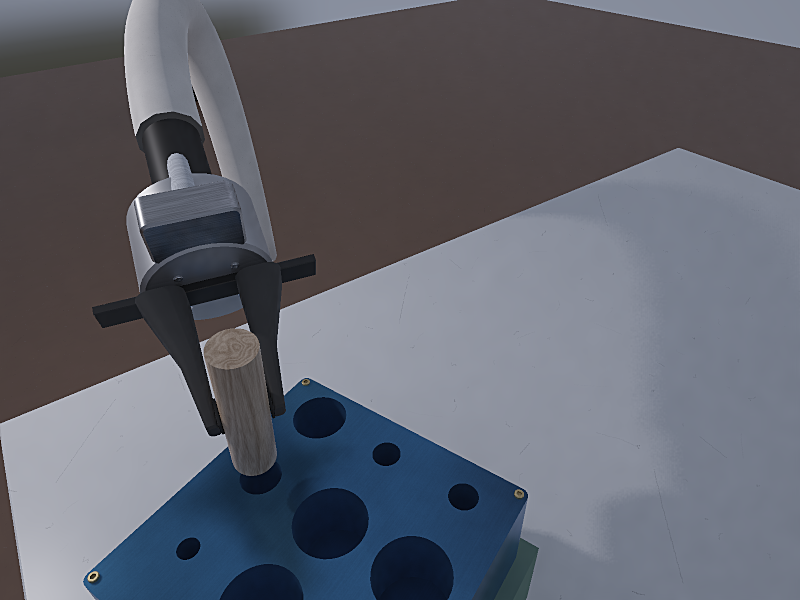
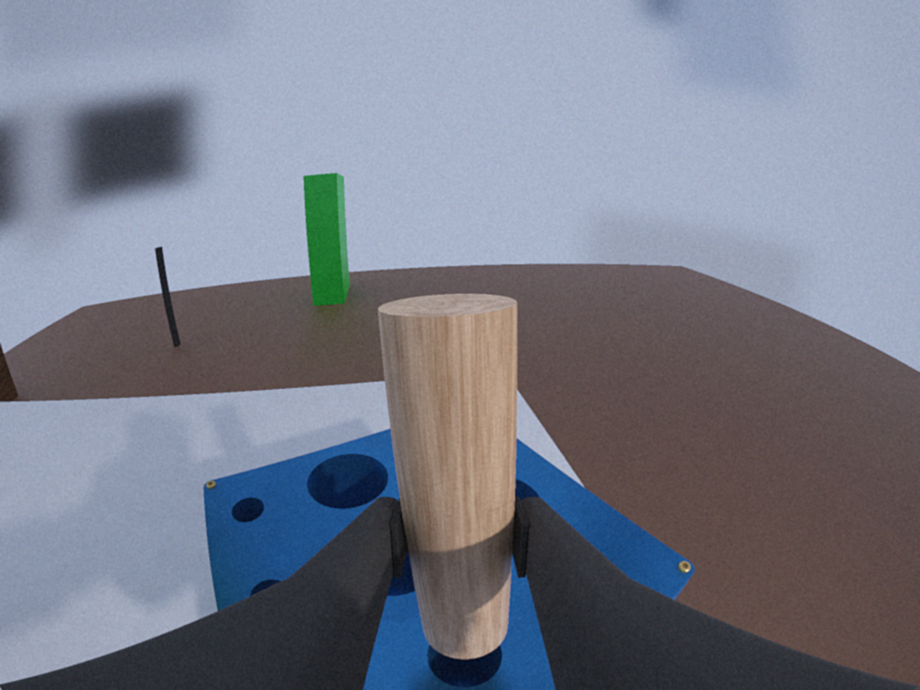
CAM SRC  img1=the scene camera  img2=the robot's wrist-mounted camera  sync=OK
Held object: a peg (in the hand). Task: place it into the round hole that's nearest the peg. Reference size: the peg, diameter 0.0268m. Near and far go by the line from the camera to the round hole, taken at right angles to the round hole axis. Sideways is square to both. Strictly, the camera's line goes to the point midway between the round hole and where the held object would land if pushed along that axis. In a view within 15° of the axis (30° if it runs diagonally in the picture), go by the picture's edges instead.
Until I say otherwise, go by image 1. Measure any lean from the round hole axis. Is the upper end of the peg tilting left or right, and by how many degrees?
Right, 2 degrees
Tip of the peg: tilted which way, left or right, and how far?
2° to the left
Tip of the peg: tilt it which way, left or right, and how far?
2° to the right
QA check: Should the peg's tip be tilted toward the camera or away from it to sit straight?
The tip should be tilted 8° toward the camera.
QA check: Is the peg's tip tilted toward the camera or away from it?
The tip is tilted 8° away from the camera.
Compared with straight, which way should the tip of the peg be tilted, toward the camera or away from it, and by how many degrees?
Toward the camera, 8°
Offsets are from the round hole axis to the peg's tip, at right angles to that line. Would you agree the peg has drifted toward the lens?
Yes
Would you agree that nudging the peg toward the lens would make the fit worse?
Yes
